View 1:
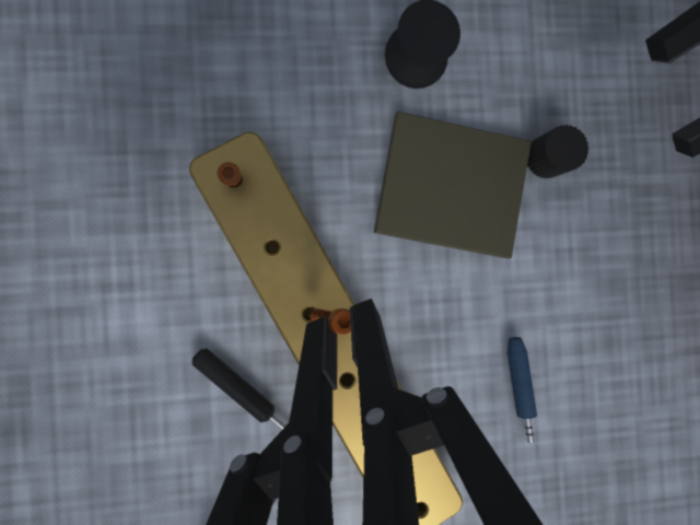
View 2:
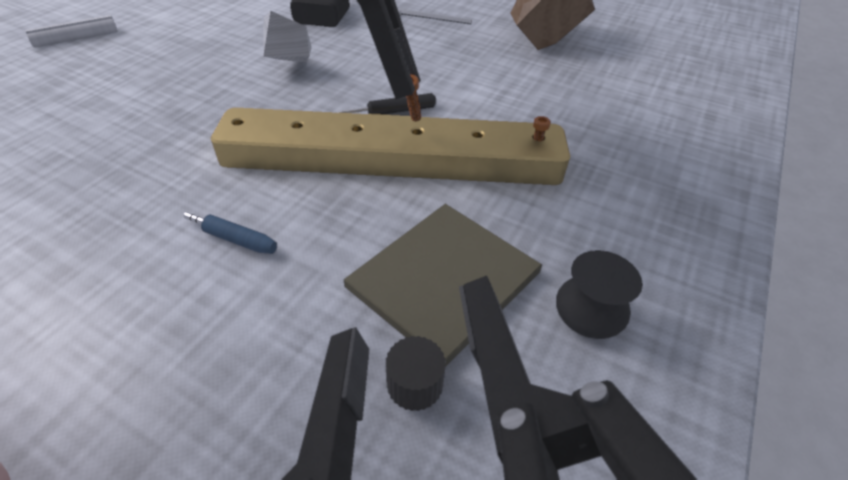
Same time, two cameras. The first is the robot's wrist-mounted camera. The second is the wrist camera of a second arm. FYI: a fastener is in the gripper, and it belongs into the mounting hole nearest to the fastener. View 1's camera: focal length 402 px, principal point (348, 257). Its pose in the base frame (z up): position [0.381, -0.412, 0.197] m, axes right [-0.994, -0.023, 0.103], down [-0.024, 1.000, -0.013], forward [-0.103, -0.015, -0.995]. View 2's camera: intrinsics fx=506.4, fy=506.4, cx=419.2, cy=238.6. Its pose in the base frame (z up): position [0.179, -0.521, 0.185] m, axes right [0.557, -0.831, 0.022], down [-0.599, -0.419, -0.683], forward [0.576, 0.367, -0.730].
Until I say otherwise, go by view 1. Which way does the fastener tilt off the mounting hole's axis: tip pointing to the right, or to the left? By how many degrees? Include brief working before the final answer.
Tip at (316, 315)
20 mm back along its center line: (335, 319)
If it were straight, that would be at (317, 322)
The difference has a component of 17.4 px to the right
At about 2.7 px/mm, that's 17.4 / 2.7 = 6.4 mm
Its back end leans asin(6.4 / 20) = 19° that way, so its tip points to the left
Answer: Left, 19°
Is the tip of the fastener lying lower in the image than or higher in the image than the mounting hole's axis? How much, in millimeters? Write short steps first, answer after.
Tip at (316, 315), mounting hole at (310, 314)
Gap along the axis ≈ 10.4 mm
Pushed straight in, it lands at (316, 312)
Its miss has a component of 1.8 px toward the top of the picture
Scale that way ≈ 2.26 px/mm
Offset = 1.8 / 2.26 = 0.8 mm
Answer: Higher, 0.8 mm
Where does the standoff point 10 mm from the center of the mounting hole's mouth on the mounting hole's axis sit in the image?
(310, 317)
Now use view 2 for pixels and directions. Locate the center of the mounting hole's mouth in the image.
(417, 130)
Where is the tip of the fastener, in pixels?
(416, 117)
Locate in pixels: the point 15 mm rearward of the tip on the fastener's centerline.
(412, 99)
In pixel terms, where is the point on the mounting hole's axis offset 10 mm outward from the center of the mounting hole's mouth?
(417, 115)
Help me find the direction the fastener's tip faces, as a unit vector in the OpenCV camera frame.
[0.12, 0.43, 0.89]
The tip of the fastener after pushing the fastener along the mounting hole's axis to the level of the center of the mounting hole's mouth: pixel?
(416, 133)
